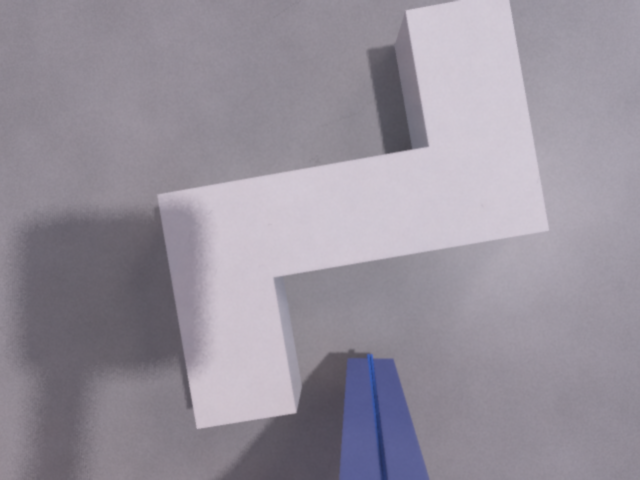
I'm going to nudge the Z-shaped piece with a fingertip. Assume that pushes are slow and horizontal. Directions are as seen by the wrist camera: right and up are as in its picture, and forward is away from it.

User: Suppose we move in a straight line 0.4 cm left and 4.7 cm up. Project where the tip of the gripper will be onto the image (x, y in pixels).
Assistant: (353, 207)

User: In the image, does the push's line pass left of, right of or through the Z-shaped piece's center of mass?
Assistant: Through it

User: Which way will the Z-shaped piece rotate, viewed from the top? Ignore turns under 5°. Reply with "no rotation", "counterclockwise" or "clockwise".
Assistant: no rotation
